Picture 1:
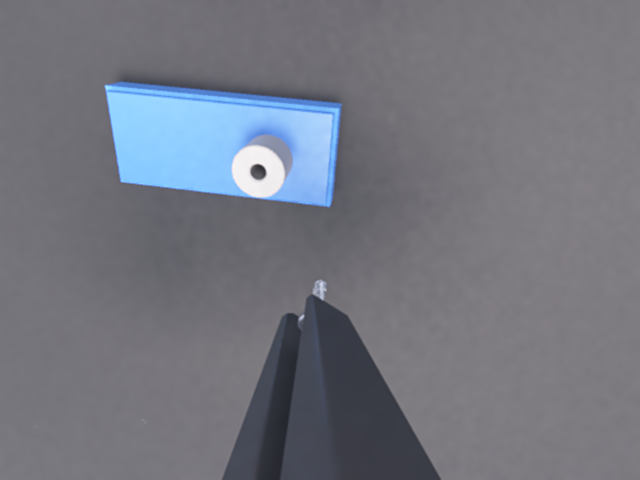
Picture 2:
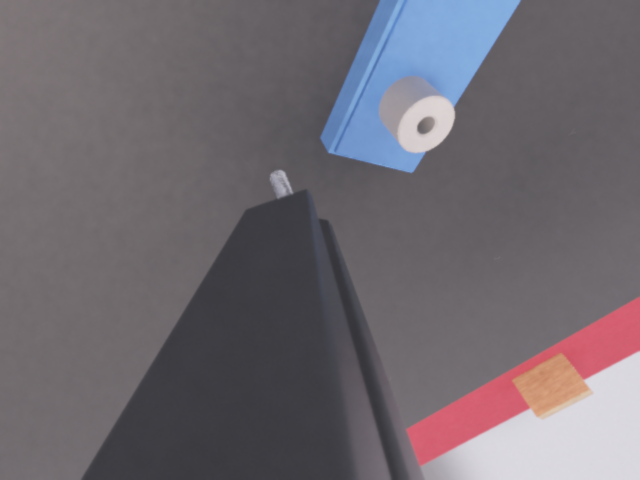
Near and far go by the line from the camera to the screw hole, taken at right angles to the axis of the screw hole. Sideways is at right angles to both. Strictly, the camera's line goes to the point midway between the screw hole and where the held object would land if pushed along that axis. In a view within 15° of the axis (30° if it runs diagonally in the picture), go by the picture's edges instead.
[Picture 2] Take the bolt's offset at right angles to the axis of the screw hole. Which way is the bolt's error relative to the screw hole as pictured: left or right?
Left
